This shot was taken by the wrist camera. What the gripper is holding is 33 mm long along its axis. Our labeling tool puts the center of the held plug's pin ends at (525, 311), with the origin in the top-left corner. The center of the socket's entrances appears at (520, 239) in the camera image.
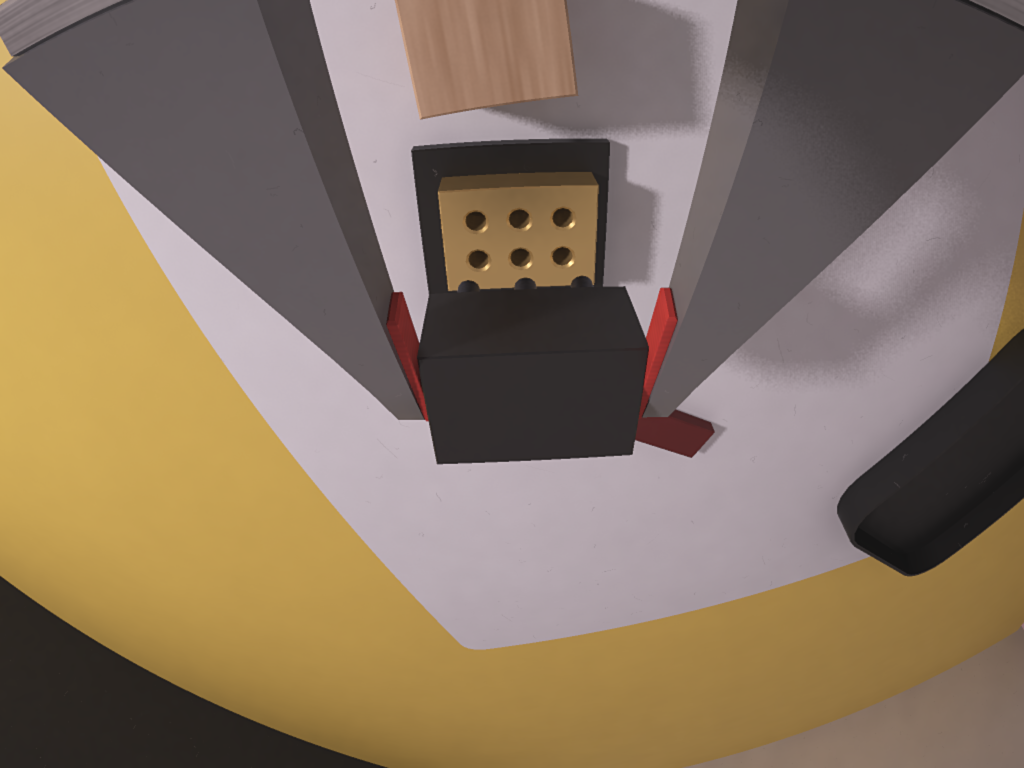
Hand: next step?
It's lined up and straight, so guide it straight in.
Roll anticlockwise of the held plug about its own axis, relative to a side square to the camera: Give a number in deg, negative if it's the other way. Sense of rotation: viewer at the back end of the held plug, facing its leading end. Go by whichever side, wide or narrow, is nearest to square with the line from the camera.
-3
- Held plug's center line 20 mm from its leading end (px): (530, 367)
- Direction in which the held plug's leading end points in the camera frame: [-0.03, -0.64, 0.77]
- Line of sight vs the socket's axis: 24°
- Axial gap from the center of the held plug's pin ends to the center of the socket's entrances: 39 mm
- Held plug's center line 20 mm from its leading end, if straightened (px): (530, 366)
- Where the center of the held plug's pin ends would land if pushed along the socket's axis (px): (519, 238)
